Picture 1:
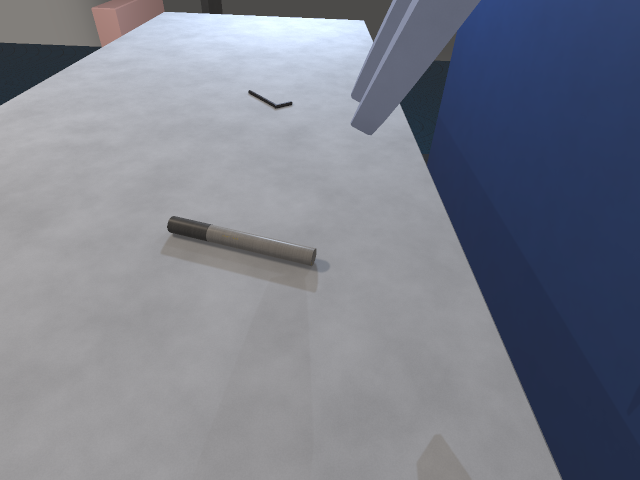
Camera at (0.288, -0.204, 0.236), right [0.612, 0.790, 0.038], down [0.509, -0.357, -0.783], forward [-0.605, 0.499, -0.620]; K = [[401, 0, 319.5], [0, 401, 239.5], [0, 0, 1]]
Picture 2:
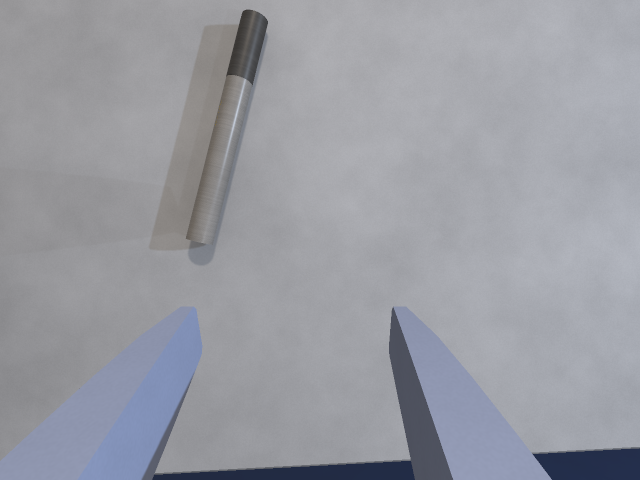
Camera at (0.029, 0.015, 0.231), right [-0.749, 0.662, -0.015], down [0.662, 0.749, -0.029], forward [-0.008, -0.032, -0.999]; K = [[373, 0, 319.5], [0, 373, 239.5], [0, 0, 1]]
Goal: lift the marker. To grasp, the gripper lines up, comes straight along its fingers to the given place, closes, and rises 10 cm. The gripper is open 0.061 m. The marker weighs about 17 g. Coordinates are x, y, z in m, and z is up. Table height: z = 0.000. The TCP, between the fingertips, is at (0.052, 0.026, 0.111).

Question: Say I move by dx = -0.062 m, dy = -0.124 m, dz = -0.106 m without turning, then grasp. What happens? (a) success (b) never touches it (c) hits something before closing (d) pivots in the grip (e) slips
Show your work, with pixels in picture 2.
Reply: Open fingertips: (201, 73) and (300, 72)
Their height above the table: 0.006 m
Way in: clear.
The fingers overlap it by 0.016 m from their tips.
Width at the pads: 0.021 m
Once gripped, the pads press on it head-on.
Weight: about 17 g
Center of mass: (227, 128)
The pads can hold that.
Answer: a
